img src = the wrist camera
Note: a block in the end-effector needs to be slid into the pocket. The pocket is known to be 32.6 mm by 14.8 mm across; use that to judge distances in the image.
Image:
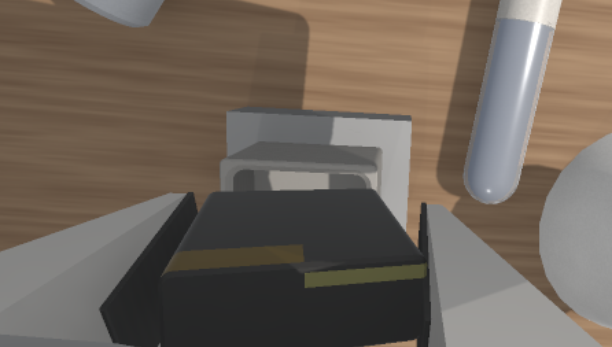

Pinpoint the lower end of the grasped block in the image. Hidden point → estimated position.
[296, 219]

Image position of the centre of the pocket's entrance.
[298, 202]

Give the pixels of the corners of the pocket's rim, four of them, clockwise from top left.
[230, 170], [366, 176], [364, 233], [231, 228]

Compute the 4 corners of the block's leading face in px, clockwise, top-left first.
[210, 193], [374, 190], [372, 242], [211, 252]

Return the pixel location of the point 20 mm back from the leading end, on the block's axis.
[300, 265]

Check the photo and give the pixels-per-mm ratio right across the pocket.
4.1

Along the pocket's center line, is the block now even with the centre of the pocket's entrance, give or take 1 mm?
No

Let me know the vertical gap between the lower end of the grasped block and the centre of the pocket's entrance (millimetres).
28.8

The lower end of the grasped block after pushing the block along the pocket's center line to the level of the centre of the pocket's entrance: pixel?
[323, 181]

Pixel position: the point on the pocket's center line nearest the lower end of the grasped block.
[262, 247]

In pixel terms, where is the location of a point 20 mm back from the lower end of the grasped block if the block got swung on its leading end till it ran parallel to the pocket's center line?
[262, 266]

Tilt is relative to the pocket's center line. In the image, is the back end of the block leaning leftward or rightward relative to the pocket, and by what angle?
Rightward, 14°

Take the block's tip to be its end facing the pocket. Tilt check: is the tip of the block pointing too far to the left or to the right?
left

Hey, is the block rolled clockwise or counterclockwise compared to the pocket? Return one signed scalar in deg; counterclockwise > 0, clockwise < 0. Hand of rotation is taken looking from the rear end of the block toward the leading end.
0

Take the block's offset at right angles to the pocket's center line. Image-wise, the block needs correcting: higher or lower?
Lower

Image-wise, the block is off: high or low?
High

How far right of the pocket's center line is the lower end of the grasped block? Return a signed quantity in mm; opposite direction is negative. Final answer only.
6.4

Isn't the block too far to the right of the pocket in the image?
Yes
